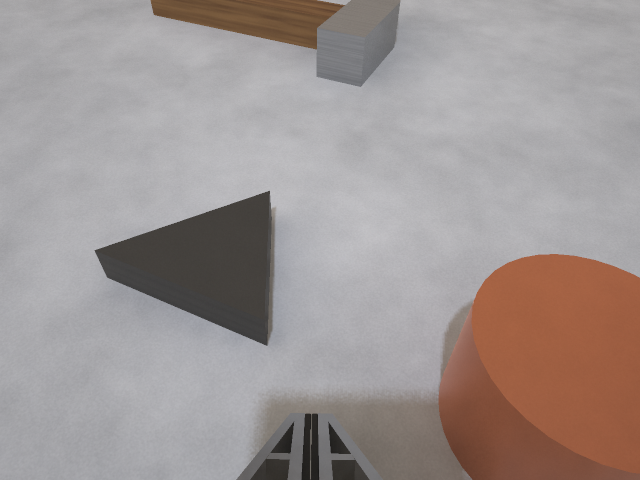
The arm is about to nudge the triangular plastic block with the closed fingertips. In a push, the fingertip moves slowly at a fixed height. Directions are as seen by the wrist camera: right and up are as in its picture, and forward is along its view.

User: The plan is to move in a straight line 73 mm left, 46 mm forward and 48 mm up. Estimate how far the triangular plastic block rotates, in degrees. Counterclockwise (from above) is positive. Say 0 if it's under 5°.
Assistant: -14

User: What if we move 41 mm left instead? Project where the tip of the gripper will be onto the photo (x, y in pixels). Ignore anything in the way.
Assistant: [159, 433]
